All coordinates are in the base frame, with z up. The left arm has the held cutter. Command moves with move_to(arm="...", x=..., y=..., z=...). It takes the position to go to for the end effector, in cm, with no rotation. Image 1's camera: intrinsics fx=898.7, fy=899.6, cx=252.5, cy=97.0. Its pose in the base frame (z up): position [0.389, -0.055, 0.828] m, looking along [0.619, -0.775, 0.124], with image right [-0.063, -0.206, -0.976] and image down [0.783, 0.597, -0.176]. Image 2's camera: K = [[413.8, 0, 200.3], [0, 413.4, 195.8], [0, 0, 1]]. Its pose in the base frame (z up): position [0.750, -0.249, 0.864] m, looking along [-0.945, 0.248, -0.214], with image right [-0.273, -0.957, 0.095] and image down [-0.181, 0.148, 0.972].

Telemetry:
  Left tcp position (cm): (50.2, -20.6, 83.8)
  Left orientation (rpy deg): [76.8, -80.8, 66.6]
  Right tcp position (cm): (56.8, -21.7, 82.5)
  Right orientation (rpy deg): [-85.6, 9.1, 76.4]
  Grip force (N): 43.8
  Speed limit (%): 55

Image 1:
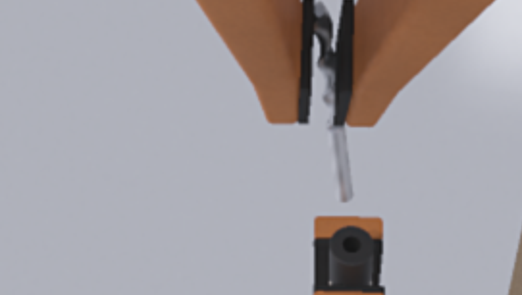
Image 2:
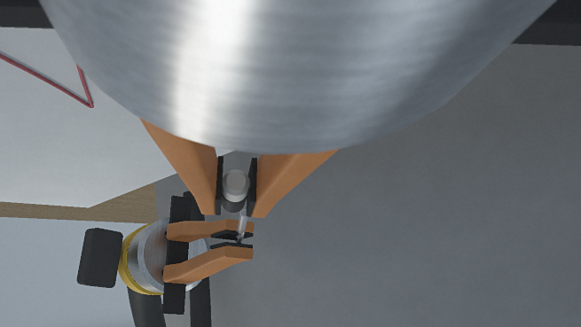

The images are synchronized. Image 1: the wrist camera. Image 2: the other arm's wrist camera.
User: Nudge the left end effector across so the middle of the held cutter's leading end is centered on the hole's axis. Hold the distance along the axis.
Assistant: move_to(arm="left", x=50.3, y=-20.0, z=83.5)
